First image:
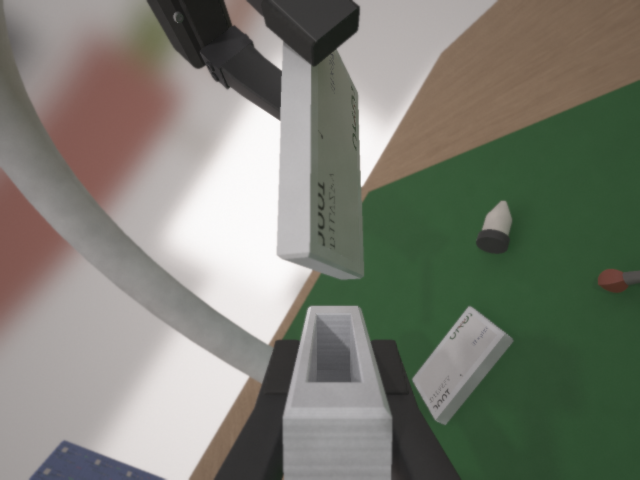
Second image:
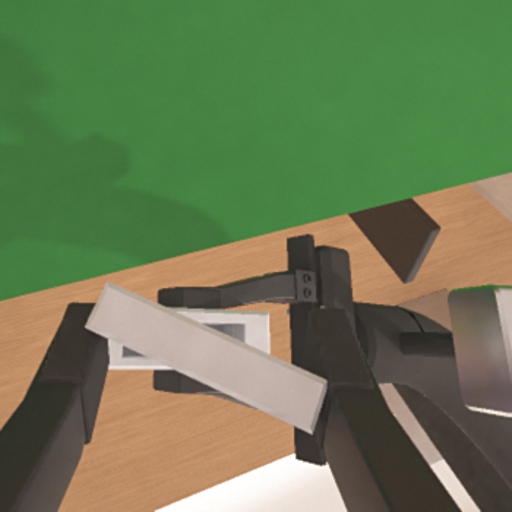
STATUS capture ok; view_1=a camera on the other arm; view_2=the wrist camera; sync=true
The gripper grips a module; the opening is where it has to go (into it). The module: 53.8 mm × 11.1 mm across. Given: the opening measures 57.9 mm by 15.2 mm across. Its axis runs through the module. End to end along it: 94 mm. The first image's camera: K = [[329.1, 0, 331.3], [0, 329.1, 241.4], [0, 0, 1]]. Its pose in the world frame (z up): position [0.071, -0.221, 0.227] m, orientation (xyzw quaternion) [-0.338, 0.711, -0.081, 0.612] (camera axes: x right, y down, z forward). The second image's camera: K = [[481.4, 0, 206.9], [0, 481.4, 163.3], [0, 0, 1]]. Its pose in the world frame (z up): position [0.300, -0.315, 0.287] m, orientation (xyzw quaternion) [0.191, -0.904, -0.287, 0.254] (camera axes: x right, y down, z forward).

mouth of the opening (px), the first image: [334, 339]
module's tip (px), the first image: [328, 270]
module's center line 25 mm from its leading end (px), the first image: [327, 205]
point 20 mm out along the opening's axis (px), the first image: [334, 285]
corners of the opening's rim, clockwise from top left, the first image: [316, 313], [350, 313], [361, 381], [307, 381]
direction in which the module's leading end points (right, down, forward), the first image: [0.01, 0.97, -0.24]
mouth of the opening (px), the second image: [187, 339]
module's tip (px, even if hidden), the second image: [203, 345]
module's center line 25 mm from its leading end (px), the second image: [203, 346]
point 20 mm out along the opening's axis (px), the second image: [202, 339]
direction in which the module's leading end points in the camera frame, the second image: [-0.01, 0.34, 0.94]
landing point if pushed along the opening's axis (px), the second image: [183, 344]
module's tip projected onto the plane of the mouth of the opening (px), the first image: [328, 337]

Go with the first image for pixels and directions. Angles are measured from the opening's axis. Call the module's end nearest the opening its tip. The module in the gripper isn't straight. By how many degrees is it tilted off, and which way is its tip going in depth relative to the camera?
20.2°, tip toward the camera

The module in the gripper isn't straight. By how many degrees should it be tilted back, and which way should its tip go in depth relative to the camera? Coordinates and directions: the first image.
20.2°, tip away from the camera

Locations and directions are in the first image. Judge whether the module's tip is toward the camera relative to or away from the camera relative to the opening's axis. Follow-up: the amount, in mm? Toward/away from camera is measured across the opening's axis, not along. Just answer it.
2 mm away

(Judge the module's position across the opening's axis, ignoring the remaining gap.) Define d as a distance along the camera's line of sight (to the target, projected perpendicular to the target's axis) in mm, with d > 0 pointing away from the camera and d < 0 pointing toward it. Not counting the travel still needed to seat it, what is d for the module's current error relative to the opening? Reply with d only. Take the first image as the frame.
2

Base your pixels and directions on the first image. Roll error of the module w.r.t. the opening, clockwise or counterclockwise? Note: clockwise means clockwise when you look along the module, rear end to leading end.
clockwise

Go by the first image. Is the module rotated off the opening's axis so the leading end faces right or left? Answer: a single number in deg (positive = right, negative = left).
0.5

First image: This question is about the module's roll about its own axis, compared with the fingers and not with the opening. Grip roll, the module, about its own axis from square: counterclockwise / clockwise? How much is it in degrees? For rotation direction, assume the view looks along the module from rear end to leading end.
22.0 degrees clockwise
